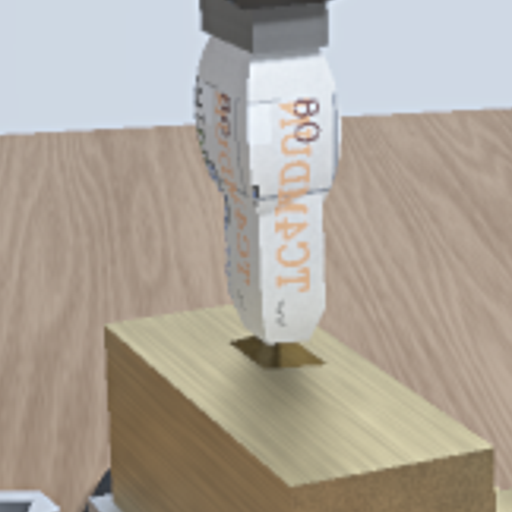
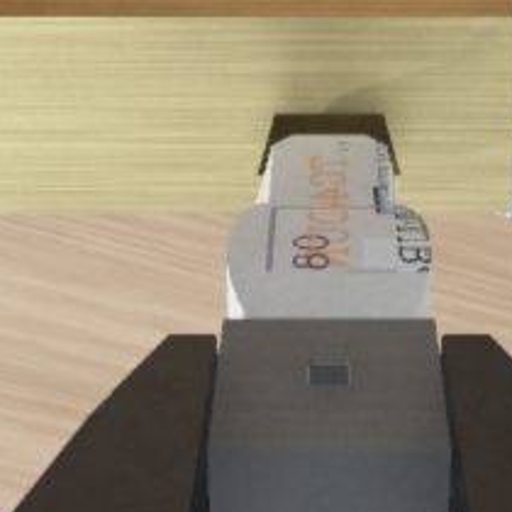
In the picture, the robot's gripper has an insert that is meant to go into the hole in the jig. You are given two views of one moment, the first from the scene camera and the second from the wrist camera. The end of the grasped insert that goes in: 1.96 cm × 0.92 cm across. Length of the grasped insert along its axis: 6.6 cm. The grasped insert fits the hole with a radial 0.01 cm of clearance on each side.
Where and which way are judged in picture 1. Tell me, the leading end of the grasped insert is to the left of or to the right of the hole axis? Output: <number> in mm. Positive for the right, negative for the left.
0.0
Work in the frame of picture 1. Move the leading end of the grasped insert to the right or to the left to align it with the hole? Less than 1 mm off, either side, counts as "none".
none
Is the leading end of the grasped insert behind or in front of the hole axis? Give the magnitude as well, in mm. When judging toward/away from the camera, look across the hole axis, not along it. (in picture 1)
0.0 mm
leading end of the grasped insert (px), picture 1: (273, 331)
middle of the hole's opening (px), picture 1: (274, 351)
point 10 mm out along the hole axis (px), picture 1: (272, 288)
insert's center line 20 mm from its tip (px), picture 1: (269, 206)
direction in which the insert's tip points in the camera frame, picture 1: [0.02, 0.98, 0.19]
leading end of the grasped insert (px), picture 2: (329, 155)
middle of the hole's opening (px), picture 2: (329, 144)
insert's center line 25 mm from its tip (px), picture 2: (329, 256)
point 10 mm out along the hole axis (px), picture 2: (329, 180)
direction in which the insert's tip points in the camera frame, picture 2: [0.00, -0.35, 0.94]
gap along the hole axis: 3.1 mm
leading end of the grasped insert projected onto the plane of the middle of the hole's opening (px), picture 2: (329, 144)
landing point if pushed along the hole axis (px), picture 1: (274, 351)
